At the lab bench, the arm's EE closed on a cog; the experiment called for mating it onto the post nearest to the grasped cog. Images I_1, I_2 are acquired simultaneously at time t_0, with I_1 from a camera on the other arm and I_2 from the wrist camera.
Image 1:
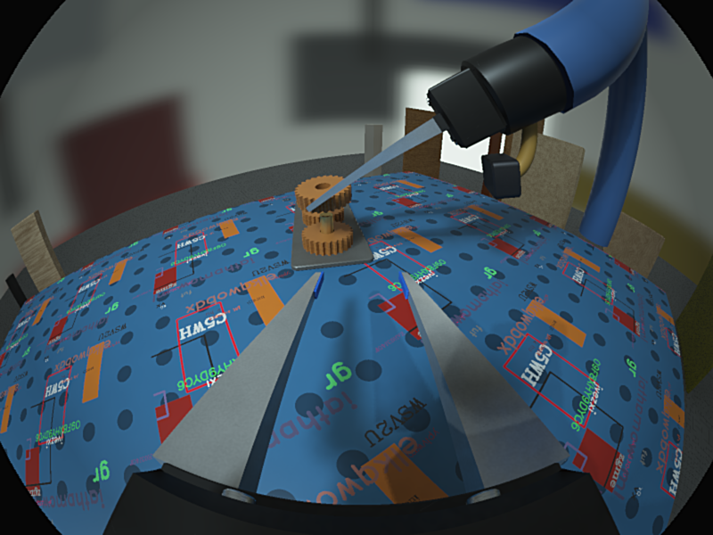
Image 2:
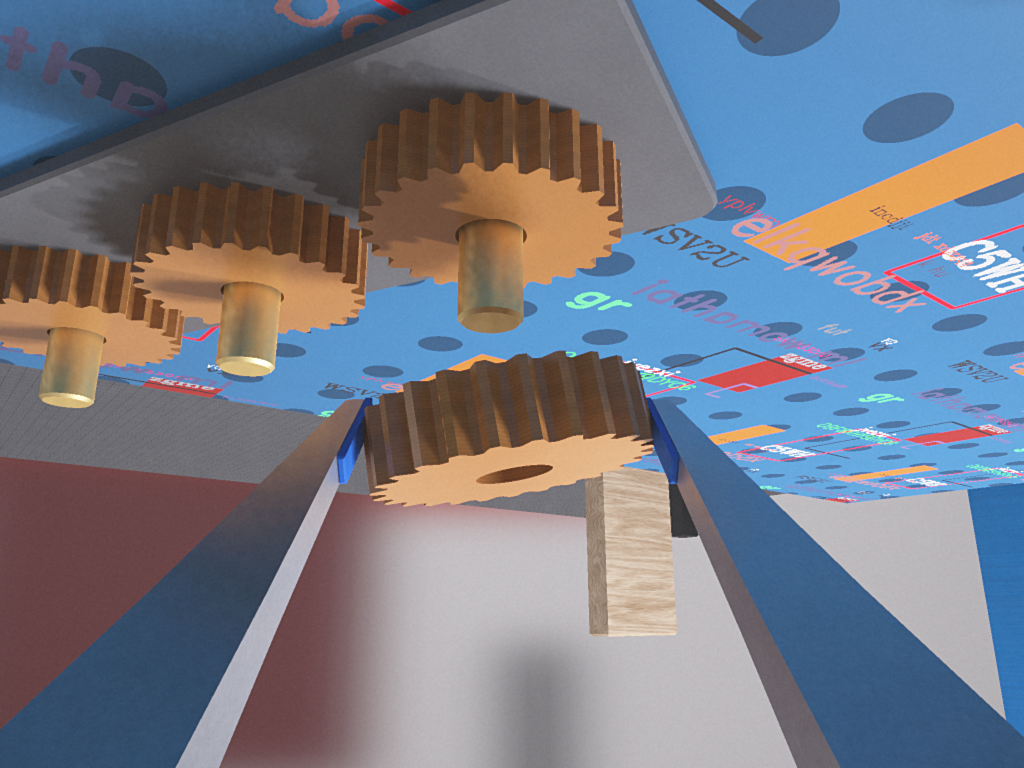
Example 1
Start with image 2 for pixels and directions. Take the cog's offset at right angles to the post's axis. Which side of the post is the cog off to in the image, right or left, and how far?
Right, 2.2 mm

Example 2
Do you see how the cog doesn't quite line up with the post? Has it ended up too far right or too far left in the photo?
It's ended up too far right.

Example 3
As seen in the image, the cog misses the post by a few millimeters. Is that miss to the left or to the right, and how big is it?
To the right, 2.2 mm

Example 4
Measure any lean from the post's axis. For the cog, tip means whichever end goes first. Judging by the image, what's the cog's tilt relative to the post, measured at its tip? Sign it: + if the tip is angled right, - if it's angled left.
-10.0°
